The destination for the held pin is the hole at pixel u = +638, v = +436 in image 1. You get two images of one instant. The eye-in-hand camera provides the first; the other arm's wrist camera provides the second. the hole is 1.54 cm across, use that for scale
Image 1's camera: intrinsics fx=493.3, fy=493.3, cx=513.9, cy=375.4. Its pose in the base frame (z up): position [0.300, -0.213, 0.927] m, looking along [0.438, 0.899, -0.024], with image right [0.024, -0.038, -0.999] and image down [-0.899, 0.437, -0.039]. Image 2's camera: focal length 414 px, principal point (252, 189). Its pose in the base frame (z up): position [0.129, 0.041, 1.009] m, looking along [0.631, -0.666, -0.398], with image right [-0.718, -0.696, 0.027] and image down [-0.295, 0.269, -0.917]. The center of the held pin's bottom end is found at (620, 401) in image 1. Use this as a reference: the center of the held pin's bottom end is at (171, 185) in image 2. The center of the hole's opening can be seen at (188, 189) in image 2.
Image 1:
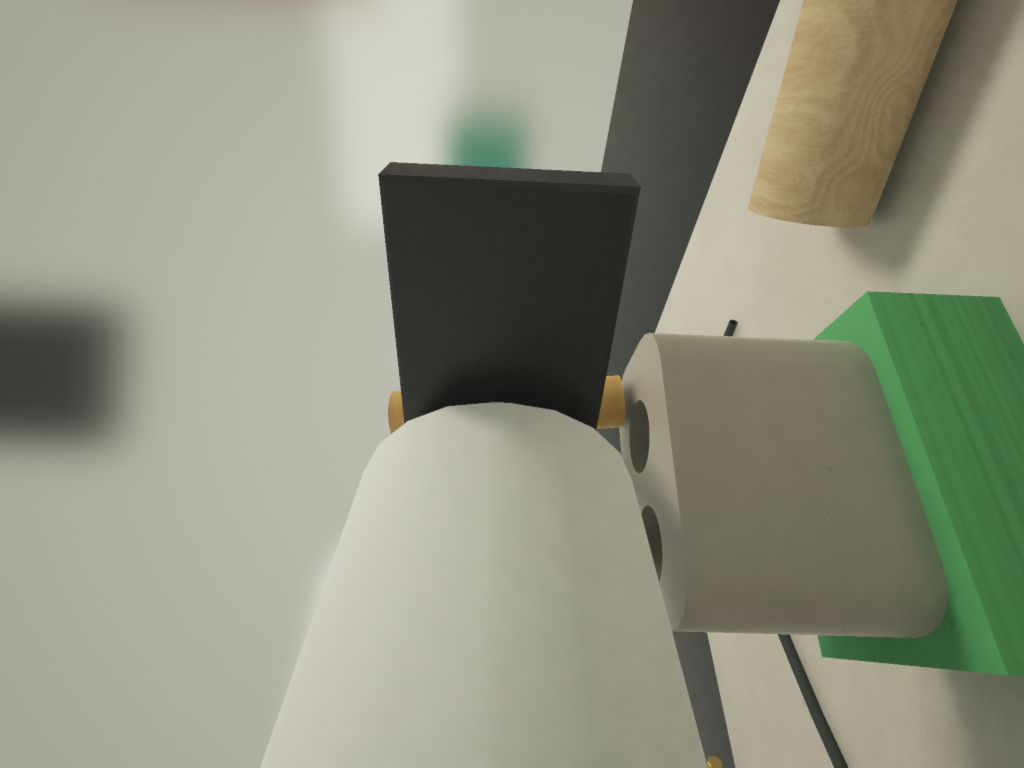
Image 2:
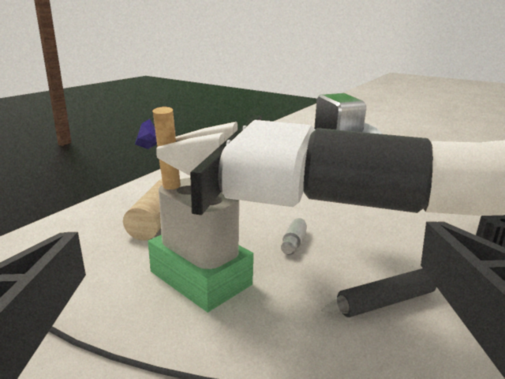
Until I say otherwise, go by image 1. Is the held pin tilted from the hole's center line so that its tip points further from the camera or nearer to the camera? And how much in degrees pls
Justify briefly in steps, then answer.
Tip at (620, 401)
50 mm back along its center line: (407, 415)
If it were straight, that would be at (403, 393)
The difference has a component of 3.3 px further from the camera
At about 0.83 px/mm, that's 3.3 / 0.83 = 4.0 mm
Its rear end leans asin(4.0 / 50) = 5° that way, so its tip points nearer to the camera
=> Nearer, 5°

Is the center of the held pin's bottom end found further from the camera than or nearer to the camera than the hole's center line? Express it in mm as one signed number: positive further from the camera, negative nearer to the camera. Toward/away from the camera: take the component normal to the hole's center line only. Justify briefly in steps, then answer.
Image 1: tip at (620, 401), hole at (638, 436)
Image 2: tip at (171, 185), hole at (188, 189)
Let g be the gap along the axis, d the offset away from image 1's camera, and s the offset downward in image 1
s ≈ -7.6 mm
In image 1 it looks 4.2 mm out along the axis: 0.96 g + 0.27 d + 0.01 s = 4.2
In image 2 it looks -10.9 mm across the axis (right is positive): -0.96 d + 0.26 s = -10.9
Solving: g = 1.8 mm, d = 9.3 mm
=> +9.3

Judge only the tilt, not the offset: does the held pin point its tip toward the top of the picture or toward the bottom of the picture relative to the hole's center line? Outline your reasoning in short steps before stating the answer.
Tip at (620, 401)
50 mm back along its center line: (407, 415)
If it were straight, that would be at (403, 393)
The difference has a component of 22.1 px toward the bottom of the picture
At about 4.3 px/mm, that's 22.1 / 4.3 = 5.1 mm
Its rear end leans asin(5.1 / 50) = 6° that way, so its tip points toward the top of the picture
=> Up

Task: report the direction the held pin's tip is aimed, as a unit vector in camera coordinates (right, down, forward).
[1.00, -0.07, -0.05]

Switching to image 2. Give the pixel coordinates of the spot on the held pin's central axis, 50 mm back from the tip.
(163, 114)

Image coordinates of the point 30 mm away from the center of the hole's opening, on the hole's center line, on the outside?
(186, 147)

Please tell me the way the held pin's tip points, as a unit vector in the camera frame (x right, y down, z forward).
[0.00, 0.86, 0.51]

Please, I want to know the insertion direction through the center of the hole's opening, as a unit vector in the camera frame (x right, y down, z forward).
[-0.03, 0.92, 0.40]

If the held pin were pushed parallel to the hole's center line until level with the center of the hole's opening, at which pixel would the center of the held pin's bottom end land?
(171, 187)

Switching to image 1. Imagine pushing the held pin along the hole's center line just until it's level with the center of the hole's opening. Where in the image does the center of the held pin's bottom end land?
(628, 401)
